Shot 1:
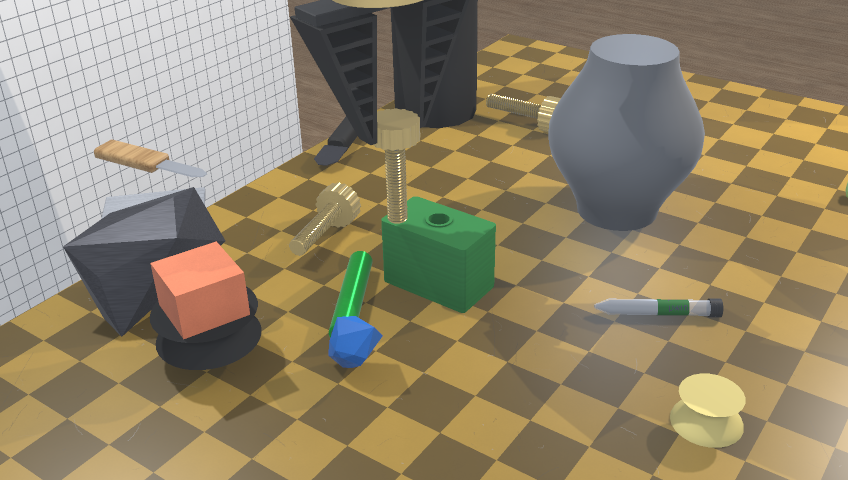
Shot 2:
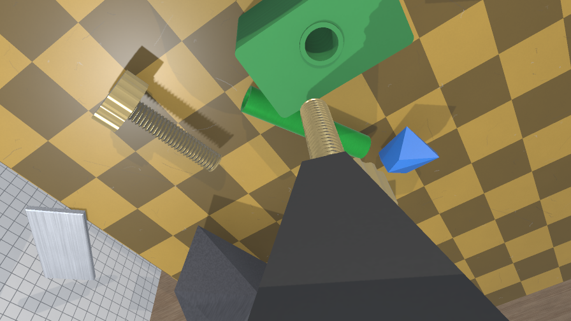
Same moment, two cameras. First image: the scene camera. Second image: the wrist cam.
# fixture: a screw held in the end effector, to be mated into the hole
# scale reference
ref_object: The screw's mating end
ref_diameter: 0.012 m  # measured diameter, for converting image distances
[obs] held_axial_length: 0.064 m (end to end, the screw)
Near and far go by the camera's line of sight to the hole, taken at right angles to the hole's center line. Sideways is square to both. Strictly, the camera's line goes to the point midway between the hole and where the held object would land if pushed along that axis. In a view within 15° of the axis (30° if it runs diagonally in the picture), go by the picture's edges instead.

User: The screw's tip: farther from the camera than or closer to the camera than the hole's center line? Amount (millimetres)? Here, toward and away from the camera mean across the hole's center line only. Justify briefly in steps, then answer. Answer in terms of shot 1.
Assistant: Shot 1: tip at (397, 218), hole at (439, 218)
Shot 2: tip at (314, 110), hole at (321, 44)
Let g be the gap along the axis, d the offset away from shot 1's camera, and s the offset to the right in shot 1
s ≈ -24.5 mm
In shot 1 it looks 0.2 mm out along the axis: 0.86 g + 0.52 d + 0.01 s = 0.2
In shot 2 it looks 21.7 mm out along the axis: 0.36 g - 0.7 d - 0.62 s = 21.7
Solving: g = 4.7 mm, d = -6.9 mm
So: Closer, 6.9 mm
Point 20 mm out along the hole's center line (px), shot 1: (438, 189)
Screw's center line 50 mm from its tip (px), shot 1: (394, 142)
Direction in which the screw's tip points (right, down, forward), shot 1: [0.02, 0.84, 0.54]
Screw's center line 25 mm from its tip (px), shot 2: (324, 144)
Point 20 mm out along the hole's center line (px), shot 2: (331, 65)
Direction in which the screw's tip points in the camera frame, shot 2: [-0.08, -0.59, 0.80]
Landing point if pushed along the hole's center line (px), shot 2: (312, 105)
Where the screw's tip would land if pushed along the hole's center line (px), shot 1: (397, 225)
